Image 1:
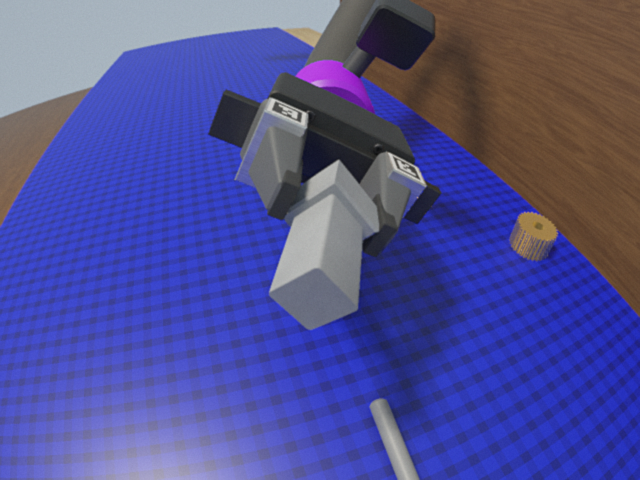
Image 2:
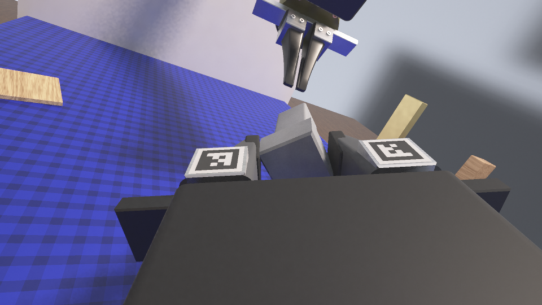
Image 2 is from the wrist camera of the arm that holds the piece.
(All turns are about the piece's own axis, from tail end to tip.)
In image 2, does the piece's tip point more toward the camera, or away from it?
Away
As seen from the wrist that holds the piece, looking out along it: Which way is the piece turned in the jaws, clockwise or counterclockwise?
Counterclockwise
